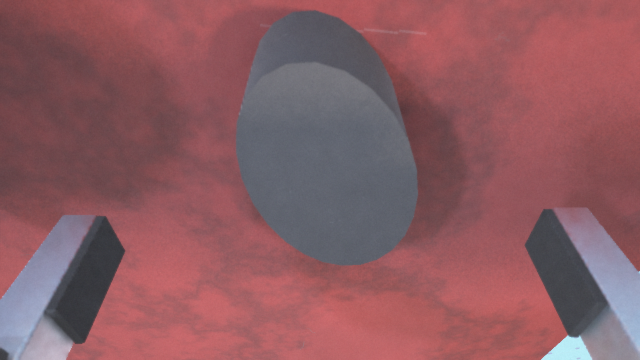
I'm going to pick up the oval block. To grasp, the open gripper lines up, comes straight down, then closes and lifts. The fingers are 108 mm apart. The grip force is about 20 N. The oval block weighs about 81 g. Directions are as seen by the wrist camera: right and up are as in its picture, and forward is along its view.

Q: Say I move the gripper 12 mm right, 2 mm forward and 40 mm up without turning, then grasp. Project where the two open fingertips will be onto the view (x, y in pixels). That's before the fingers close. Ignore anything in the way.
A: [166, 83] and [572, 76]

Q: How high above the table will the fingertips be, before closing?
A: 17 mm

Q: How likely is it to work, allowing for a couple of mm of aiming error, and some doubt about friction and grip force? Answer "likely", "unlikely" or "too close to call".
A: likely
